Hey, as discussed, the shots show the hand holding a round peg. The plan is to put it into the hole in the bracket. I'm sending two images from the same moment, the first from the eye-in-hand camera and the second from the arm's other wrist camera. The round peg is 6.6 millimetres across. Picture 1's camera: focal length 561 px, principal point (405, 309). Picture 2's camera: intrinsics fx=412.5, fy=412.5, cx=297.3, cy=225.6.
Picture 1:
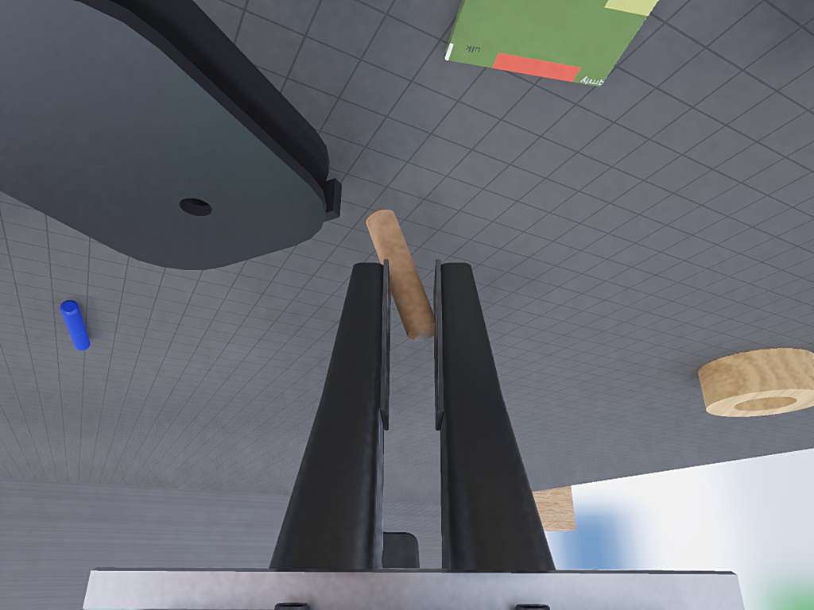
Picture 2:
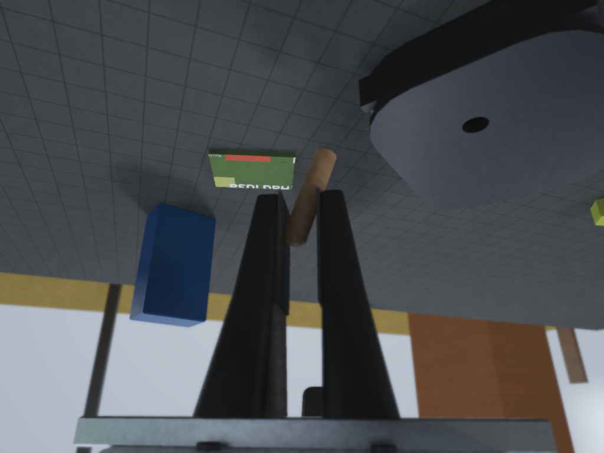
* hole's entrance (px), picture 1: (195, 207)
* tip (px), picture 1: (378, 214)
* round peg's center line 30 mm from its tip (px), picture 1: (424, 335)
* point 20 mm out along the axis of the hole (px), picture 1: (180, 286)
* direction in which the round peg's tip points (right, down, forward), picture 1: [-0.32, -0.86, 0.39]
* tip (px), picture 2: (326, 151)
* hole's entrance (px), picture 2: (475, 125)
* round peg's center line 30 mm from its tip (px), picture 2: (292, 243)
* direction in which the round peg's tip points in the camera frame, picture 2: [0.33, -0.88, 0.36]
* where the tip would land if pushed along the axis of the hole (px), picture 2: (326, 141)
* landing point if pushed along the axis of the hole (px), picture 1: (379, 201)

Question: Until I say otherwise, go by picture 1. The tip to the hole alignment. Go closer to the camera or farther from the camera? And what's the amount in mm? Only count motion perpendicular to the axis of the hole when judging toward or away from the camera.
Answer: farther, 12.8 mm

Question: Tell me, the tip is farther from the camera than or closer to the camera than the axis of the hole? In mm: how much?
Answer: closer, 12.8 mm

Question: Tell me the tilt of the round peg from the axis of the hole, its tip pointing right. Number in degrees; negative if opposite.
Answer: -18
